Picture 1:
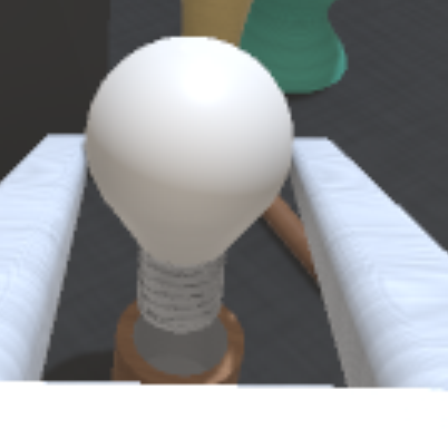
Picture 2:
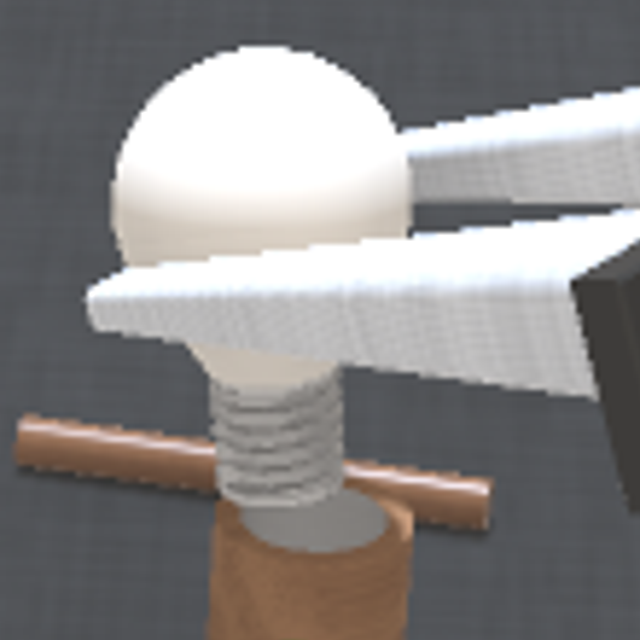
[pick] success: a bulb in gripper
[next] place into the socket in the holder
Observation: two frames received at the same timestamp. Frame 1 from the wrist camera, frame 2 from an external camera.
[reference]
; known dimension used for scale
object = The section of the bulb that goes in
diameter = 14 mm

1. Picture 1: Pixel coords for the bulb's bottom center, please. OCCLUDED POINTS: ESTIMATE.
[178, 305]
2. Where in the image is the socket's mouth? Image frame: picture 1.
[180, 336]
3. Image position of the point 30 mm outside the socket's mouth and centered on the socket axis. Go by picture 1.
[201, 198]
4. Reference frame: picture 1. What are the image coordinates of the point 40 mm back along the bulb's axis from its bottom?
[192, 91]
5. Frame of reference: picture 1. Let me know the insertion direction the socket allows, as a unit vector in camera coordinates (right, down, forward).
[-0.09, 0.79, 0.61]
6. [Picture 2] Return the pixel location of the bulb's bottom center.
[281, 482]
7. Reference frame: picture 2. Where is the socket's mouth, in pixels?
[314, 517]
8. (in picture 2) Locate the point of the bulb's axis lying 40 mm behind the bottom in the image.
[256, 124]
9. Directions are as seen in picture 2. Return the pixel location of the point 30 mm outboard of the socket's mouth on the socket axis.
[333, 255]
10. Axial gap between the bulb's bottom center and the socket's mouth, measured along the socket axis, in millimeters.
2.7 mm
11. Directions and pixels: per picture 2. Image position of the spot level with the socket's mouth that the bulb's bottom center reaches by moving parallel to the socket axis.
[280, 506]
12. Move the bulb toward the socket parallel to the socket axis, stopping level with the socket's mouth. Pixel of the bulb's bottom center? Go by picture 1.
[177, 316]
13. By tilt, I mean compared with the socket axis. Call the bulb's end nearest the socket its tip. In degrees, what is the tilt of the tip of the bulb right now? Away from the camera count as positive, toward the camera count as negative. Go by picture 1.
-7°
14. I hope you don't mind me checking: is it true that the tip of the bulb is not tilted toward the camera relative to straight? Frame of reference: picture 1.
No
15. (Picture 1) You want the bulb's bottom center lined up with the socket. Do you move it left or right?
right
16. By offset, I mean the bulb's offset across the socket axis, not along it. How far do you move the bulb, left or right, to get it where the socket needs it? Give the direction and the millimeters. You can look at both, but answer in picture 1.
1.0 mm right
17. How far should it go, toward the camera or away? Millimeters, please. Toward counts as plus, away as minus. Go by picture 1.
+4.1 mm
